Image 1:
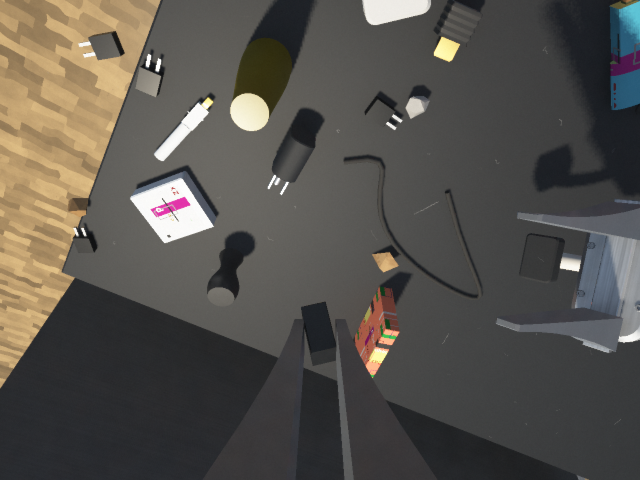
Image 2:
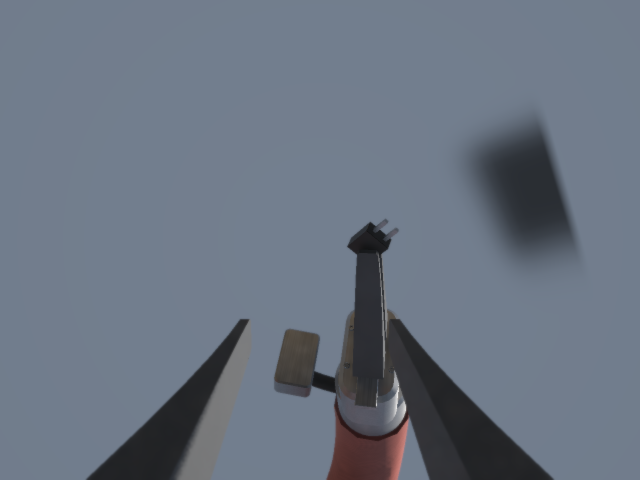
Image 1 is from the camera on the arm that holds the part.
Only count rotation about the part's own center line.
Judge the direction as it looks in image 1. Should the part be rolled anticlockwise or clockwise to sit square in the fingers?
clockwise
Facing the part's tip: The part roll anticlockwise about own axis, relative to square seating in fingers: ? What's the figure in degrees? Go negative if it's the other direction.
-13
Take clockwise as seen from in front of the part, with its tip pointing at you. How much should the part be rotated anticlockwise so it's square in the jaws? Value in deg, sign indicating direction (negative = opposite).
13
